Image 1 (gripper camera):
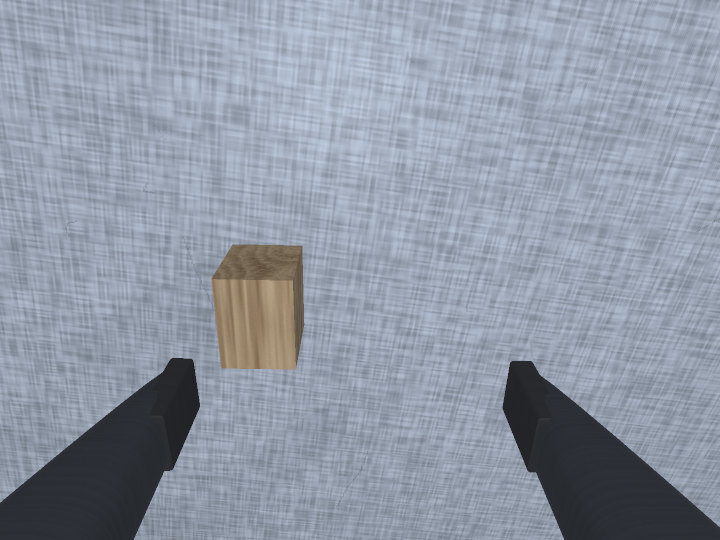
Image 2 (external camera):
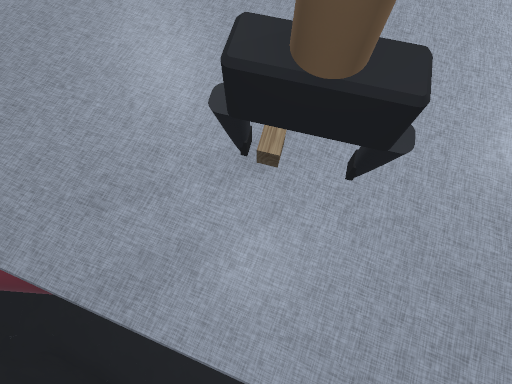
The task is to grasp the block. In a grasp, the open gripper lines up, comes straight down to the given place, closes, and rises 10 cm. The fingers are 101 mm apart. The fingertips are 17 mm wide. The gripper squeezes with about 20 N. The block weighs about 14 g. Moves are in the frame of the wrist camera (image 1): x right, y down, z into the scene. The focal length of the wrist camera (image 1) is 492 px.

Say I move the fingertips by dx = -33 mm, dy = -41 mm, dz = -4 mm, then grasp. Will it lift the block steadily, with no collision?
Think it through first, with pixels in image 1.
Open fingertips: (89, 257) and (406, 261)
Their height above the table: 20 mm
Way in: clear.
The fingers overlap it by 9 mm from their tips.
Width at the pads: 24 mm
Once gripped, the pads press on it head-on.
Weight: about 14 g
Center of mass: (263, 304), 15 mm horizontally from the middle of where it's gripped
The pads can hold that.
Answer: Yes.
